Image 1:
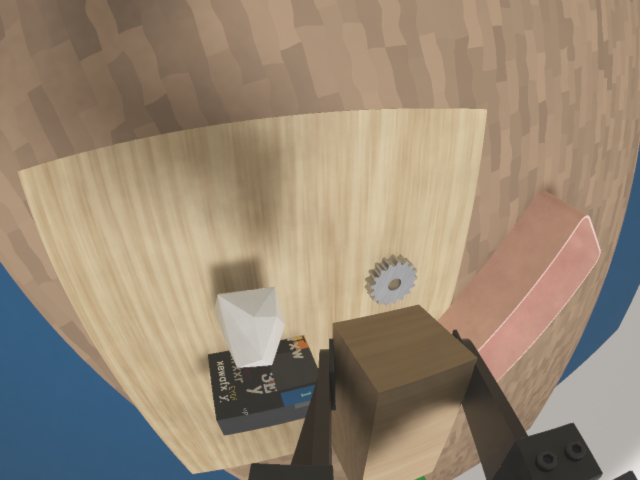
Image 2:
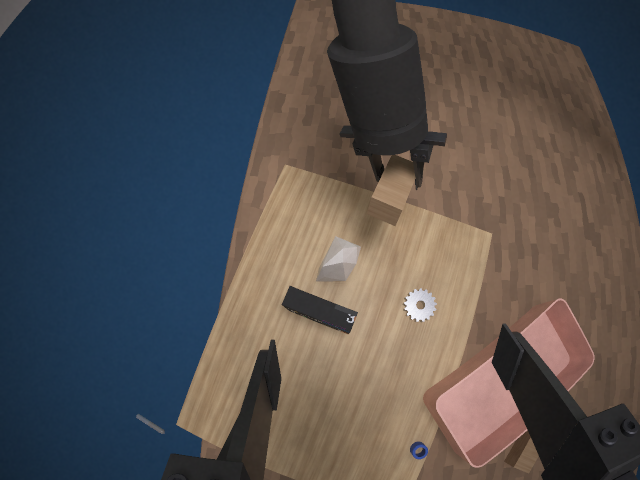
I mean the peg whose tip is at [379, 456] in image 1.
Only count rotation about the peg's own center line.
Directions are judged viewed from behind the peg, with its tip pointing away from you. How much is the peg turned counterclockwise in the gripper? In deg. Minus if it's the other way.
+20
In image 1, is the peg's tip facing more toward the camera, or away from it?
Away
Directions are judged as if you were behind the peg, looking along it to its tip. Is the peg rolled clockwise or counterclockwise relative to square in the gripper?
Counterclockwise
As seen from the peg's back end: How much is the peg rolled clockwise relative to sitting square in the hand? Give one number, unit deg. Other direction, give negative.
-20
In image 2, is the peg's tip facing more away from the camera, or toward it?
Toward
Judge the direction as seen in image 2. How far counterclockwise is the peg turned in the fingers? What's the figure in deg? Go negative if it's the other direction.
-20
